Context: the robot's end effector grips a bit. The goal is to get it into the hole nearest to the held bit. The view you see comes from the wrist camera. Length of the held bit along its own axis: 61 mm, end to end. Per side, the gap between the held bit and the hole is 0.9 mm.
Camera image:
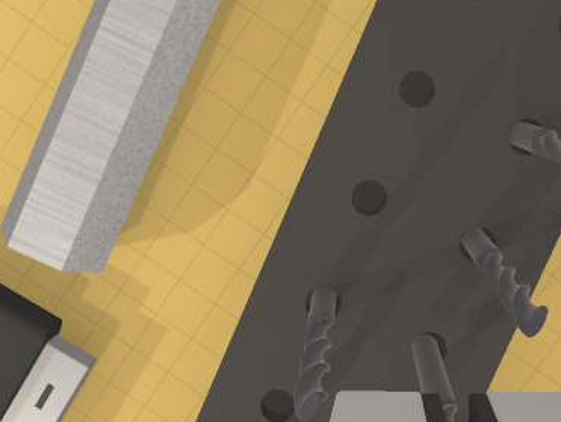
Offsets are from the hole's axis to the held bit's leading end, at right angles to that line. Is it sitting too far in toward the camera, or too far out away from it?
Too far in toward the camera
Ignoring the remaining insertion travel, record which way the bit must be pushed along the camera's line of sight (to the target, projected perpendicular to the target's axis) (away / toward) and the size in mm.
Away, 2 mm
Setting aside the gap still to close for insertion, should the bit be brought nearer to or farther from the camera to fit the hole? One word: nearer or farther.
farther
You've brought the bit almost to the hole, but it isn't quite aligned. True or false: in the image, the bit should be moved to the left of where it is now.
False
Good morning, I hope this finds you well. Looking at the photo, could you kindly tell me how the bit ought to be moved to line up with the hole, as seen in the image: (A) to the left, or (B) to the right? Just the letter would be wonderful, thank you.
B
